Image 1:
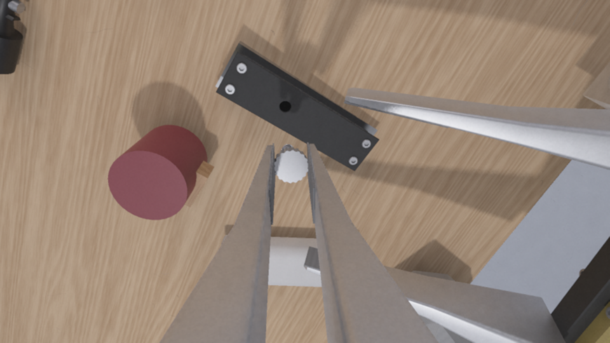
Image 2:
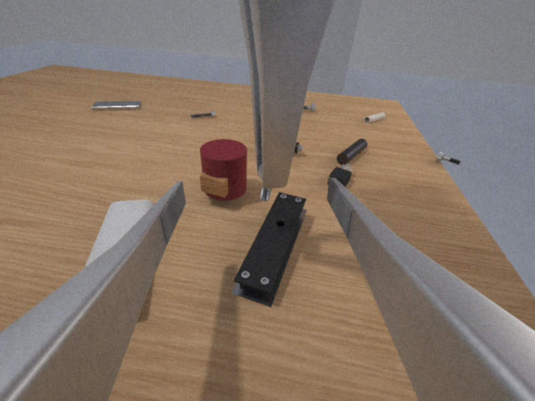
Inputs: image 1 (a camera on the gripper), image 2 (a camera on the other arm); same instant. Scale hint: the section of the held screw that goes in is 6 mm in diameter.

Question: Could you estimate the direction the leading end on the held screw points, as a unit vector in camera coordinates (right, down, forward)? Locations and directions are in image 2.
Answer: [-0.16, 0.73, 0.67]
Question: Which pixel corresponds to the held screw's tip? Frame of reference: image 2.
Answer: (264, 198)
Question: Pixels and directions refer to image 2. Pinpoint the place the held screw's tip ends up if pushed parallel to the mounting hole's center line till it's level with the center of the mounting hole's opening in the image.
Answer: (264, 226)
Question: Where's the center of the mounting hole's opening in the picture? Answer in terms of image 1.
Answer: (285, 106)
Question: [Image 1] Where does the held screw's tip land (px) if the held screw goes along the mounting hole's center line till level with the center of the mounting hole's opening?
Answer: (286, 128)
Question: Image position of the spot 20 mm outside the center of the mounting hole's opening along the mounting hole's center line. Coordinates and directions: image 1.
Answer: (285, 120)
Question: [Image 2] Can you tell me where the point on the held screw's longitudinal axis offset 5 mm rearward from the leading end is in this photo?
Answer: (265, 192)
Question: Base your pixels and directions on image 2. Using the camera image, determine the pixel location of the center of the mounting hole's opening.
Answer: (280, 223)
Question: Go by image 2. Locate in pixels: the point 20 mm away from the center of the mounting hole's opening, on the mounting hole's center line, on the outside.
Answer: (282, 203)
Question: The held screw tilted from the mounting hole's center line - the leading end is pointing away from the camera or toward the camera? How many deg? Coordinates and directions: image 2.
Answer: 0°
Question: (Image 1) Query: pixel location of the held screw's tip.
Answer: (287, 149)
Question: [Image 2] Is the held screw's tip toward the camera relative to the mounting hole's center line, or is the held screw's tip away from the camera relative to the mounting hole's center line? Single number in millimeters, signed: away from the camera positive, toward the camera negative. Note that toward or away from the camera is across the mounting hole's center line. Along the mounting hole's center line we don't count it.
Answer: -3.9
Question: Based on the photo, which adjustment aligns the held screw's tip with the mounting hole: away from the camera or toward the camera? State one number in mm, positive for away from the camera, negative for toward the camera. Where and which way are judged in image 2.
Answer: +3.9
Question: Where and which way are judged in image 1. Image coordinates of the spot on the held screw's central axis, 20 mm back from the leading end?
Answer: (290, 164)
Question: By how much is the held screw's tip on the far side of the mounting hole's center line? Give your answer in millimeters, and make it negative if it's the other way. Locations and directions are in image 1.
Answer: +12.4
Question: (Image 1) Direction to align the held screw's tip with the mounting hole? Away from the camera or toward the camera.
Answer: toward
